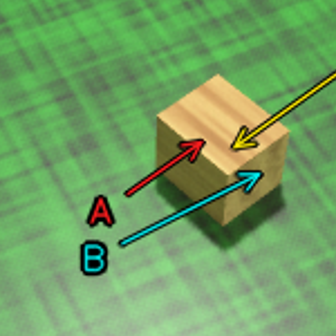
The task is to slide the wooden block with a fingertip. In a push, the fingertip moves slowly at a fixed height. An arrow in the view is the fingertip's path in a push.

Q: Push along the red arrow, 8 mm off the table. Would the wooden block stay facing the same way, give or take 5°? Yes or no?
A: No
